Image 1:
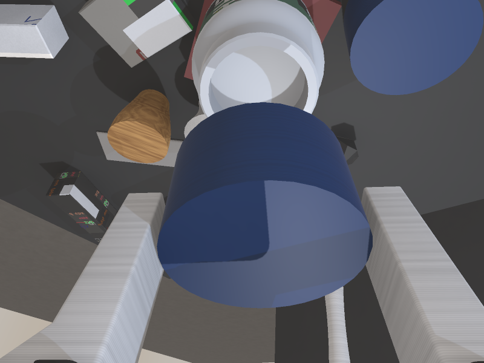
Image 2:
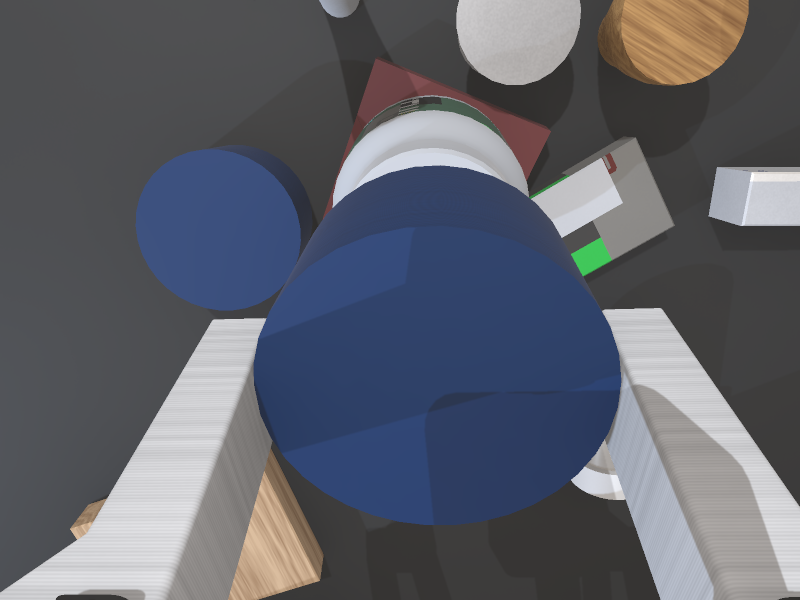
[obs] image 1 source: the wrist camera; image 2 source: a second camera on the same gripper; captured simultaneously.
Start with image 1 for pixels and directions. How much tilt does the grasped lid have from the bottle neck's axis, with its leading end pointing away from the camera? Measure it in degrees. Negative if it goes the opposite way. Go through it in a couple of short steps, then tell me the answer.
Leading end at [259, 176]
30 mm back along its center line: [263, 257]
If it were straight, that would be at [261, 257]
The difference has a component of 0.3 px farther from the camera
At about 2.37 px/mm, that's 0.3 / 2.37 = 0.1 mm
Its rear end leans asin(0.1 / 30) = 0° that way
So: 0
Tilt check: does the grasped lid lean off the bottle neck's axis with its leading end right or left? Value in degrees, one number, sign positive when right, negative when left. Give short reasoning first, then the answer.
Leading end at [259, 176]
30 mm back along its center line: [263, 257]
If it were straight, that would be at [261, 257]
The difference has a component of 2.8 px right
At about 4.07 px/mm, that's 2.8 / 4.07 = 0.7 mm
Its rear end leans asin(0.7 / 30) = 1° that way, so its leading end points left
So: -1
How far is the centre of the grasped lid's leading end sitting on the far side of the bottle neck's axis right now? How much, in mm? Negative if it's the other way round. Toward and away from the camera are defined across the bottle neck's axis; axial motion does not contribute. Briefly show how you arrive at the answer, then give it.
Image 1: leading end at [259, 176], bottle neck at [258, 95]
Image 2: leading end at [434, 300], bottle neck at [431, 240]
Let g be the gap along the axis, d the offset away from image 1's camera, and s the offset to the right in image 1
s ≈ -0.2 mm
In image 1 it looks 24.3 mm out along the axis: 0.47 g + 0.88 d = 24.3
In image 2 it looks 11.3 mm out along the axis: 0.37 g - 0.93 d - 0.01 s = 11.3
Solving: g = 42.7 mm, d = 4.8 mm
So: 4.8
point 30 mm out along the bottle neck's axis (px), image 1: [259, 140]
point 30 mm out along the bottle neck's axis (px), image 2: [432, 292]
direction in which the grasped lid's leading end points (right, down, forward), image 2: [0.06, -0.46, 0.88]
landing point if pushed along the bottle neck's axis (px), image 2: [431, 224]
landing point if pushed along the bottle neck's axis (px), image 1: [257, 106]
